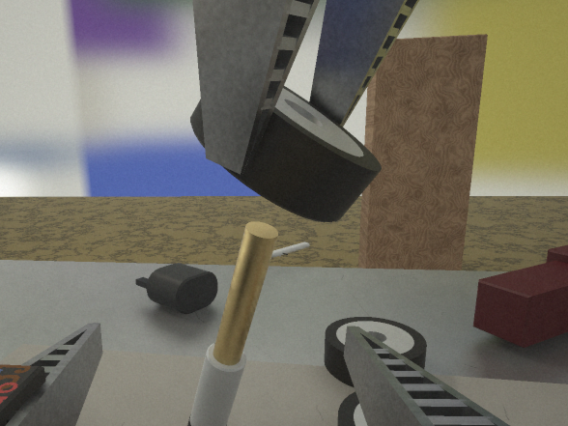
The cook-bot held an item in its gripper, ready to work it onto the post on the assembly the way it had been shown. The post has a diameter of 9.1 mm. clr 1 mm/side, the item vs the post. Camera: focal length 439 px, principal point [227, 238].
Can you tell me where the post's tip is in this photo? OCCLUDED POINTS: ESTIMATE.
[262, 229]
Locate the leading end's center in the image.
[267, 165]
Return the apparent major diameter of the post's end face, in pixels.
34
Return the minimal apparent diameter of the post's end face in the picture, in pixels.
15
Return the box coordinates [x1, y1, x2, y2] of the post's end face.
[245, 221, 278, 238]
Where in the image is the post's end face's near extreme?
[260, 237]
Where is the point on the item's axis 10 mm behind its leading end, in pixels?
[290, 132]
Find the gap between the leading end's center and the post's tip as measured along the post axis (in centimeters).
1.71
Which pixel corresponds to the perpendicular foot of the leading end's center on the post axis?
[278, 170]
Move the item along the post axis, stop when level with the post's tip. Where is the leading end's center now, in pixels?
[251, 223]
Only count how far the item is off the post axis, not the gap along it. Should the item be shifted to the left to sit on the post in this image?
No
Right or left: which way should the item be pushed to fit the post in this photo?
It should be pushed to the right.
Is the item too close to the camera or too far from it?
Too far
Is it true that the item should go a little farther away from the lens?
No
